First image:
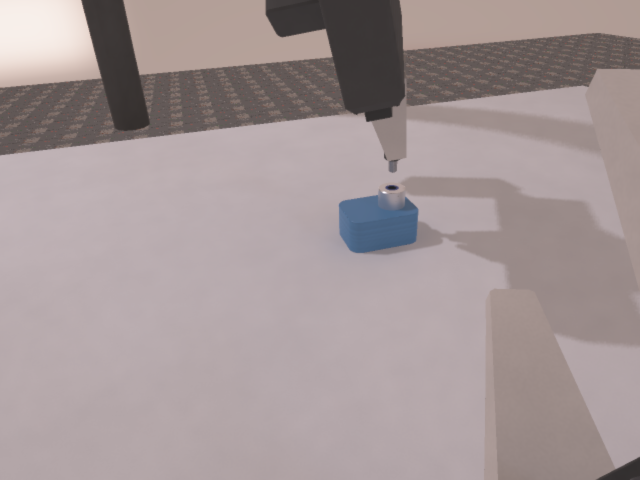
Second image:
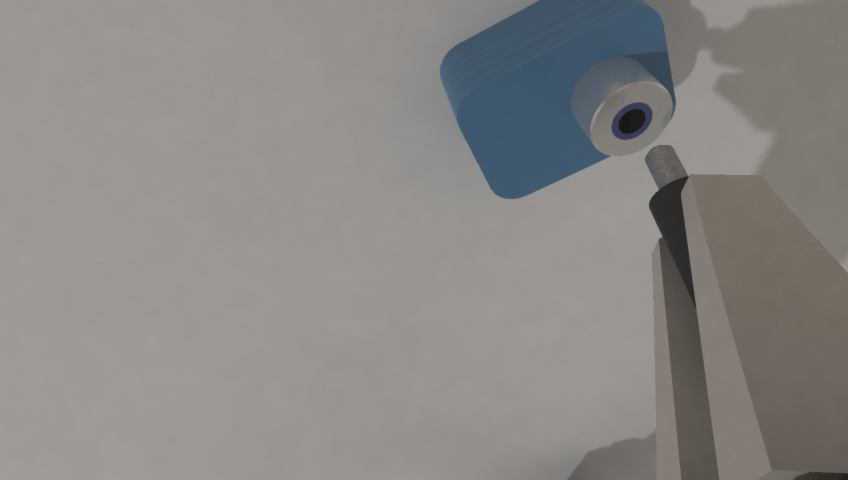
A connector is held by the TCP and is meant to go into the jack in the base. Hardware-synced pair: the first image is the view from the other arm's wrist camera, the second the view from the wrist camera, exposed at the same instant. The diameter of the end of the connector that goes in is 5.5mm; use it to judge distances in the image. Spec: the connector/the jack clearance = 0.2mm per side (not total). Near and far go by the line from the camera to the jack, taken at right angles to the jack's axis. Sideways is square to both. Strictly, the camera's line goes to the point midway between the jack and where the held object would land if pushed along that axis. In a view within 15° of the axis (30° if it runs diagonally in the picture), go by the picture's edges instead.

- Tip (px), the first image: [392, 171]
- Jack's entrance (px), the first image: [391, 187]
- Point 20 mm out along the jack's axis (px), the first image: [393, 158]
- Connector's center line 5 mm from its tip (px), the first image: [392, 164]
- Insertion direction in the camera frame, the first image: [0.04, 0.86, 0.51]
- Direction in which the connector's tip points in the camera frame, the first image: [0.09, 0.72, 0.69]
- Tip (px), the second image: [657, 151]
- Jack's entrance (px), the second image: [631, 121]
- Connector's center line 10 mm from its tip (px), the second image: [677, 191]
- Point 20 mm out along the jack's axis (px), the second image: [678, 176]
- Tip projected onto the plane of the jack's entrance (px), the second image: [631, 121]
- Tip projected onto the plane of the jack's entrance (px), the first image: [391, 187]
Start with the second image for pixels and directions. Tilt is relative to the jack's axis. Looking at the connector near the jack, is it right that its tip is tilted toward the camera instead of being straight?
Yes
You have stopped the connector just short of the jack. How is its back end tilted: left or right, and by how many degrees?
Left, 9.8°
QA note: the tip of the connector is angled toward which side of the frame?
Right
